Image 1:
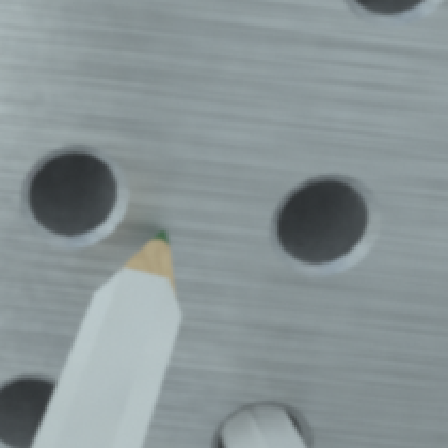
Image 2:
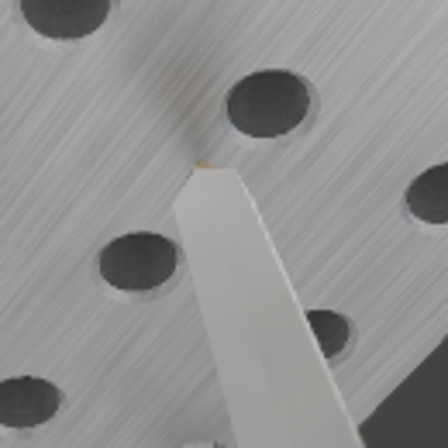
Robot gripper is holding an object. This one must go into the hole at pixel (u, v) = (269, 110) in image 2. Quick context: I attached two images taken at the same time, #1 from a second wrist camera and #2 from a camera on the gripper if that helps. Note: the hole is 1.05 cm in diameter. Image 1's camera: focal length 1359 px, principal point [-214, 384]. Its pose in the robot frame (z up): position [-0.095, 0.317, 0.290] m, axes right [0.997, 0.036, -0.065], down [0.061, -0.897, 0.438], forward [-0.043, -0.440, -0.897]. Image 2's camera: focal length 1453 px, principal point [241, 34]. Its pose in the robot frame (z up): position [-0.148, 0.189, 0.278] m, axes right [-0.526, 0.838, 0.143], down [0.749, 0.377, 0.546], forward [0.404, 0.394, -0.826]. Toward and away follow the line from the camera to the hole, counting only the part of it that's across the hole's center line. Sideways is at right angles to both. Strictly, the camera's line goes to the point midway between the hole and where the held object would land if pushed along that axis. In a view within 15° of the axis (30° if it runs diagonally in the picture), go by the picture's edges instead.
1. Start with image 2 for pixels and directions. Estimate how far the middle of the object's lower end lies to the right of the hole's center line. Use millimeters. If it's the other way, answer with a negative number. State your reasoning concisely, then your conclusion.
Leading end at [199, 164], hole at [269, 110]
Gap along the axis ≈ 0.3 mm
Pushed straight in, it lands at [199, 162]
Its miss has a component of 80.8 px to the left
Scale that way ≈ 7.93 px/mm
Offset = 80.8 / 7.93 = 10.2 mm
So: -10.2

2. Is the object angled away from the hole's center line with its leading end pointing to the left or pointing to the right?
Left

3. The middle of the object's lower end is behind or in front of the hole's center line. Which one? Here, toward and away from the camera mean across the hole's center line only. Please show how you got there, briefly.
Image 2: leading end at [199, 164], hole at [269, 110]
Image 1: leading end at [163, 233], hole at [74, 197]
Let g be the gap along the axis, d the offset away from image 2's camera, and s the offset to the right in image 2
s ≈ -10.2 mm
In image 2 it looks 4.3 mm out along the axis: 0.61 g + 0.79 d + 0.04 s = 4.3
In image 1 it looks 8.1 mm across the axis (right is positive): 0.97 d - 0.26 s = 8.1
Solving: g = 0.4 mm, d = 5.6 mm
So: Behind

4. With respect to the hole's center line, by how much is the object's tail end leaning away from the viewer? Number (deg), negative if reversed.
-21
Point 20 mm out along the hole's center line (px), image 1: [97, 257]
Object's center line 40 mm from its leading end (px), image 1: [92, 431]
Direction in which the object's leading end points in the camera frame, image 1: [0.38, -0.56, 0.73]
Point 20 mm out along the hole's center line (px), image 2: [298, 213]
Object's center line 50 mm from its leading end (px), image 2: [255, 318]
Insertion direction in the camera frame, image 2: [-0.14, -0.55, 0.83]
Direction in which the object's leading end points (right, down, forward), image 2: [-0.13, -0.20, 0.97]
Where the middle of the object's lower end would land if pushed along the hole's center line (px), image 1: [162, 232]
